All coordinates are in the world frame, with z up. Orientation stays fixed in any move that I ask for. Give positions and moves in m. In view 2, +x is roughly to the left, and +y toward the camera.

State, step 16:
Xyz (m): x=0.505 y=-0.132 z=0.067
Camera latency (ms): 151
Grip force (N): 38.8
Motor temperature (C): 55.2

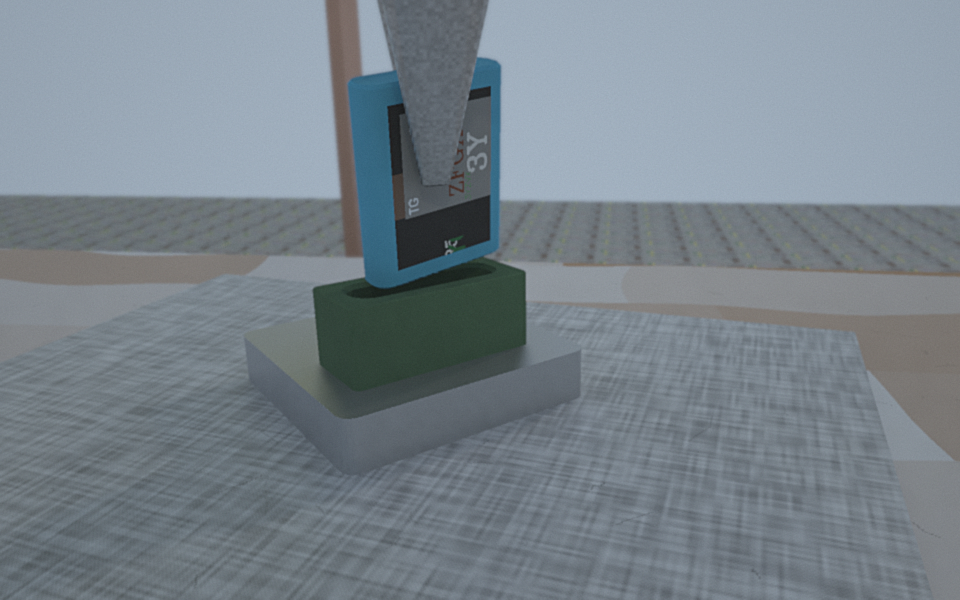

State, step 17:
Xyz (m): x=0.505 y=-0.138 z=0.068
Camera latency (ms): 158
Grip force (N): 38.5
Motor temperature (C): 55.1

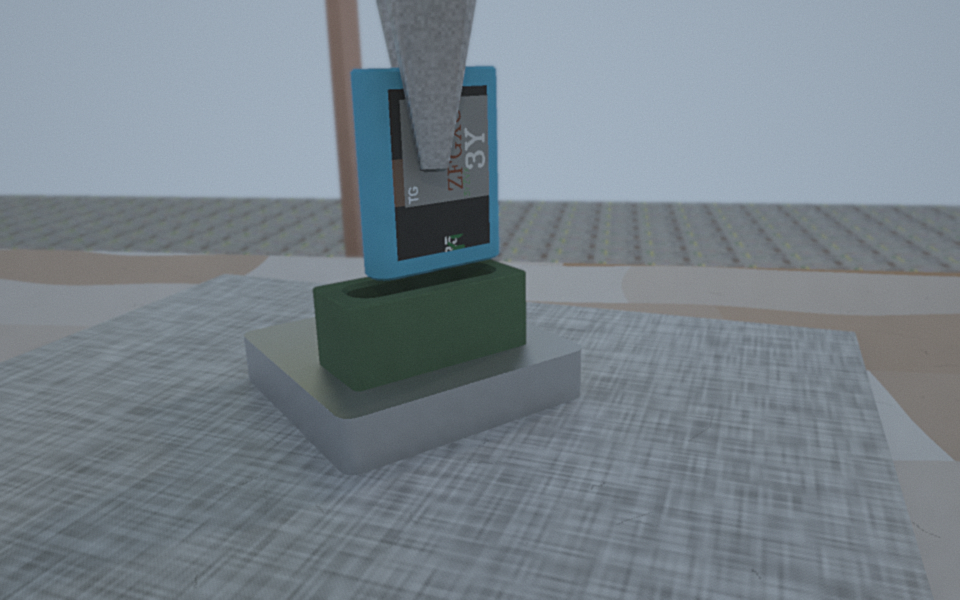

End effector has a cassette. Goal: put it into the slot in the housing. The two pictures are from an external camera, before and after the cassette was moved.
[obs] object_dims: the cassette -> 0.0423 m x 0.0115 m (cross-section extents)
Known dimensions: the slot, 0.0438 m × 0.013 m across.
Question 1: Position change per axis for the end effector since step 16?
x=0.000 y=-0.006 z=0.001
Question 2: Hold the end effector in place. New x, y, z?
x=0.505 y=-0.138 z=0.068
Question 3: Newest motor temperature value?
55.1 C
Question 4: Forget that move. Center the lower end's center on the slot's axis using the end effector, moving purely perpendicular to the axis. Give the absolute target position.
x=0.509 y=-0.133 z=0.068
